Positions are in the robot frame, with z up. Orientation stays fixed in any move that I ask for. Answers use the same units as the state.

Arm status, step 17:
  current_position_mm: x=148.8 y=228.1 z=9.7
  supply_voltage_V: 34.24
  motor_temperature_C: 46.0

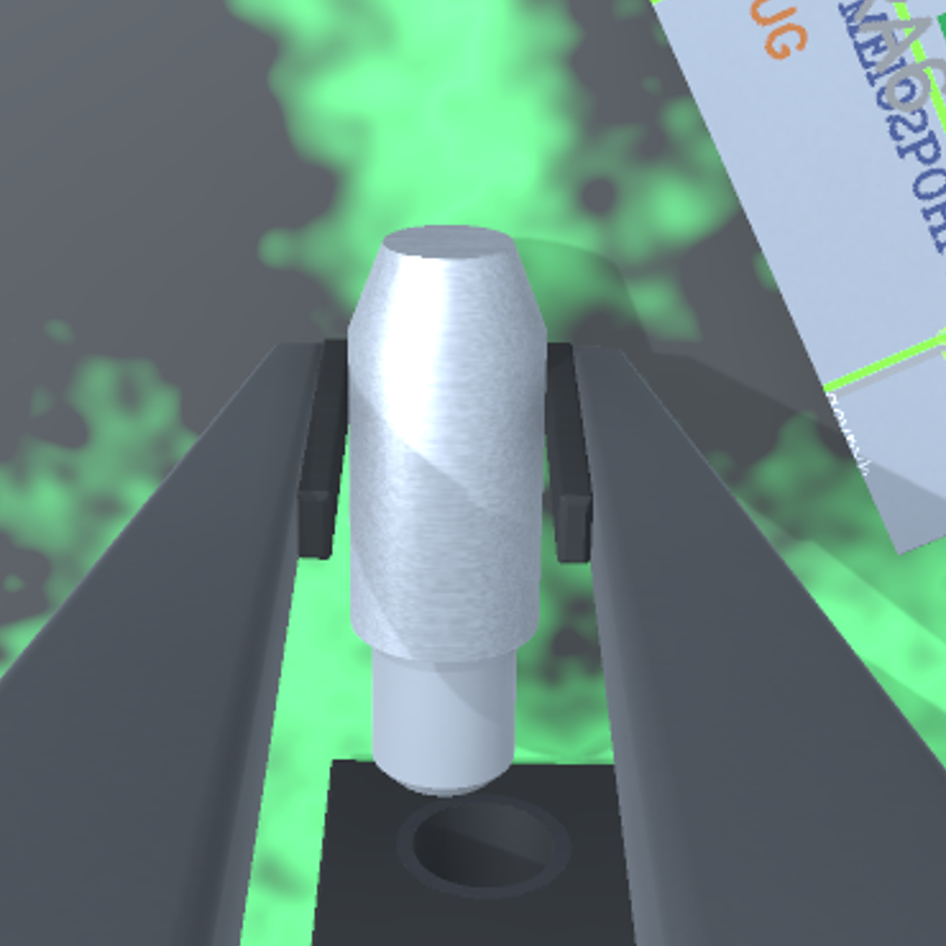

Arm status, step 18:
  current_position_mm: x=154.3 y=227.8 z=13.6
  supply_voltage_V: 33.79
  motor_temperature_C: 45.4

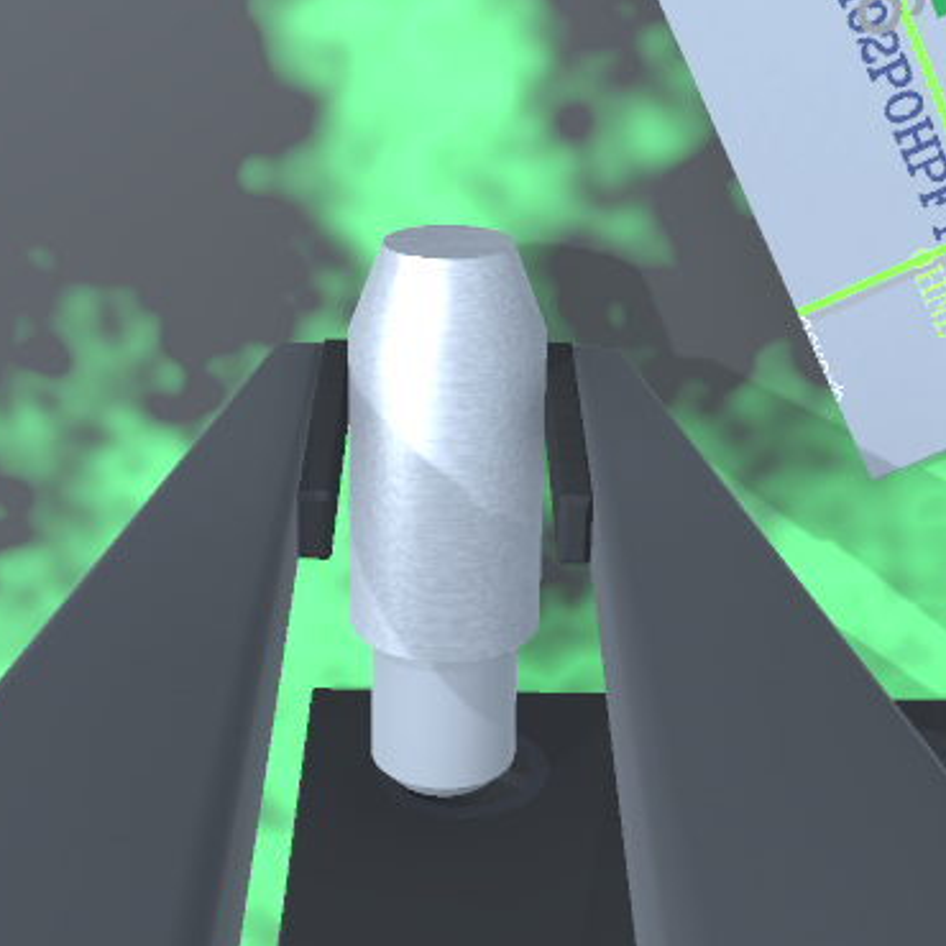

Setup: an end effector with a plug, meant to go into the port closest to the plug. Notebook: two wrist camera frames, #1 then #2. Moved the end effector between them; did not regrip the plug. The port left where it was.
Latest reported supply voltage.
33.79 V
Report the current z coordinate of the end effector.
13.6 mm
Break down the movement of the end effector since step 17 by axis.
x=5.5 y=-0.3 z=3.9
